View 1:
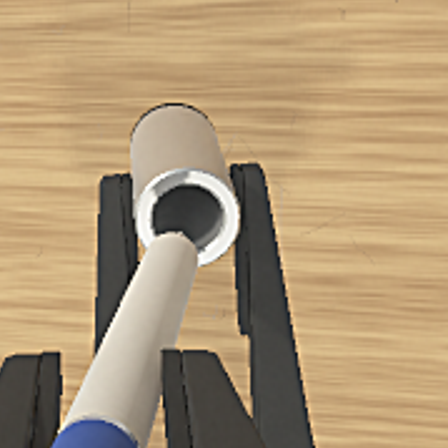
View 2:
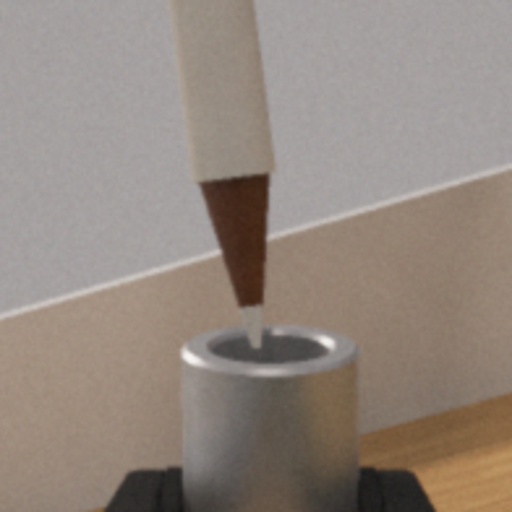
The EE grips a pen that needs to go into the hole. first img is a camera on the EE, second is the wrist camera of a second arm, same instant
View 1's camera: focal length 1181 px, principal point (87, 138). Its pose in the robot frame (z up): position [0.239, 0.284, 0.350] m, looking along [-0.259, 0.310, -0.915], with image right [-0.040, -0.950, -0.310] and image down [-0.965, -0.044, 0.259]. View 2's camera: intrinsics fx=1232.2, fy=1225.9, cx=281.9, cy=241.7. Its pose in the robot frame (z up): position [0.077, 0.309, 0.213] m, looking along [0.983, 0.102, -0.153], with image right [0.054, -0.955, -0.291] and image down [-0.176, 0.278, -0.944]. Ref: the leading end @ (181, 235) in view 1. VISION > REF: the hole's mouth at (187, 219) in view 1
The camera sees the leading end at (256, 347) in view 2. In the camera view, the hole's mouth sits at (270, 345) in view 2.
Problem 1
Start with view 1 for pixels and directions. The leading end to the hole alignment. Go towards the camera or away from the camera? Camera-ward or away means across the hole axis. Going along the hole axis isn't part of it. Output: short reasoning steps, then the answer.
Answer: View 1: leading end at (181, 235), hole at (187, 219)
View 2: leading end at (256, 347), hole at (270, 345)
Let g be the gap along the axis, d the offset away from view 1's camera, and s the offset to the right in view 1
s ≈ -1.4 mm
In view 1 it looks 2.1 mm out along the axis: 0.34 g + 0.94 d + 0.01 s = 2.1
In view 2 it looks -0.2 mm out along the axis: 0.96 g - 0.27 d + 0.02 s = -0.2
Solving: g = 0.4 mm, d = 2.1 mm
=> towards
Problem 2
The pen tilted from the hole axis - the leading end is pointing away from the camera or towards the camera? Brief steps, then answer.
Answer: Leading end at (181, 235)
50 mm back along its center line: (142, 338)
If it were straight, that would be at (208, 397)
The difference has a component of 65.5 px towards the camera
At about 8.58 px/mm, that's 65.5 / 8.58 = 7.6 mm
Its tail end leans asin(7.6 / 50) = 9° that way, so its leading end points away from the camera
=> away
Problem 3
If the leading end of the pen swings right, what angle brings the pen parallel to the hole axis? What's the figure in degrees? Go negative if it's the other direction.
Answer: -7
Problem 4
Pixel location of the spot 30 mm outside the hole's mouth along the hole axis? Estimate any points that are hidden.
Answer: (203, 301)
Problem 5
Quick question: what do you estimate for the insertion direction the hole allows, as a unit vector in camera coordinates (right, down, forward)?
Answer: [0.02, -0.27, 0.96]
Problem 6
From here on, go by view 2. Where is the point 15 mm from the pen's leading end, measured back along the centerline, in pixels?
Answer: (233, 175)
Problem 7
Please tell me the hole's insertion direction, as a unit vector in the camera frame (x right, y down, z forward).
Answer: [0.00, 0.98, 0.18]
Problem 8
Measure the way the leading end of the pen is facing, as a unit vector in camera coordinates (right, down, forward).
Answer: [0.13, 0.99, 0.04]
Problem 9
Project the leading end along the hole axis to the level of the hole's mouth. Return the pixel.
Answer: (256, 352)
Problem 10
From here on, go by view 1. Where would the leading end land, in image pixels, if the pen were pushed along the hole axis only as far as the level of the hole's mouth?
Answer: (180, 234)
